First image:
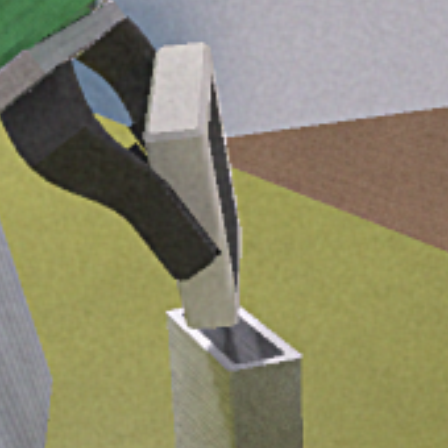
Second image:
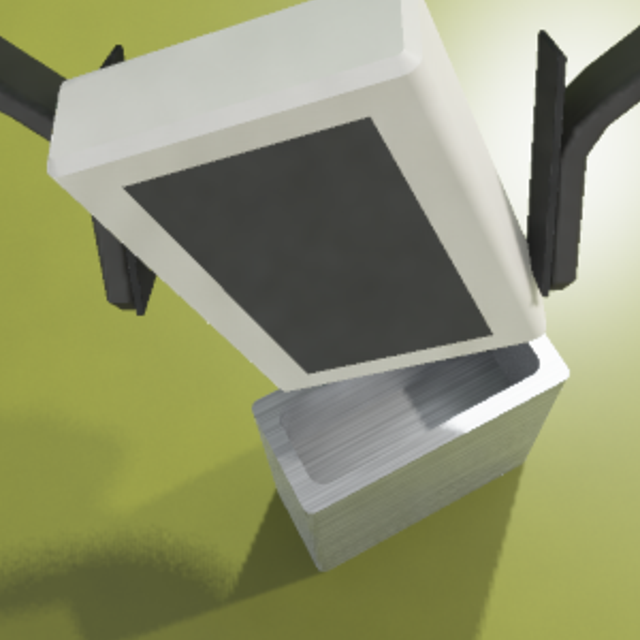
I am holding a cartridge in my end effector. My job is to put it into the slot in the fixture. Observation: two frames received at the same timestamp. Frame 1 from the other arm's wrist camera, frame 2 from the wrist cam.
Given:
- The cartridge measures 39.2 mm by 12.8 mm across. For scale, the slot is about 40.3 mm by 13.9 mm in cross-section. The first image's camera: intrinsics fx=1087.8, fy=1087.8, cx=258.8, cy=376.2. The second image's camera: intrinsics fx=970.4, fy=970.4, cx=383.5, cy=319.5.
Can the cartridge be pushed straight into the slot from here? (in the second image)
Not yet. Tilt the cartridge's top 21° right, pivoting on its leading end. Twist it 26° counterclockwise, as seen from its top. Shift the cartridge 2 mm right and 3 mm to the near side. Then slide it straight in.

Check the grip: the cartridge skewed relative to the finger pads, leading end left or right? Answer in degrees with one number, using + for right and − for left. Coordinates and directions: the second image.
21

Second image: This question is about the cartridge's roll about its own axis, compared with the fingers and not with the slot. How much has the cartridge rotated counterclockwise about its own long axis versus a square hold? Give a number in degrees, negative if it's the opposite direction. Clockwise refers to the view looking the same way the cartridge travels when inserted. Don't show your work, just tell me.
-1
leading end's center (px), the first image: [215, 279]
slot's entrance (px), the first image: [230, 333]
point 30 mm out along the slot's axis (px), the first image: [226, 220]
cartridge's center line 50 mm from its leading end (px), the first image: [181, 105]
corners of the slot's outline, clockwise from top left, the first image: [179, 313], [226, 304], [288, 354], [235, 365]
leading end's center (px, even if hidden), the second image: [407, 330]
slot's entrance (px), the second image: [412, 389]
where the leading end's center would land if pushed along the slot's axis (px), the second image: [403, 370]
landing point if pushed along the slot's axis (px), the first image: [218, 334]

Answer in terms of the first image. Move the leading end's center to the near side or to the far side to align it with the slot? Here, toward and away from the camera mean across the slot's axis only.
far side

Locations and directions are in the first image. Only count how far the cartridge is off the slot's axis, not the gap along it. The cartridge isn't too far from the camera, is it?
No, it isn't.

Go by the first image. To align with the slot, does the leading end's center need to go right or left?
right

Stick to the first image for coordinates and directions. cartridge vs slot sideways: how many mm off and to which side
3 mm, left
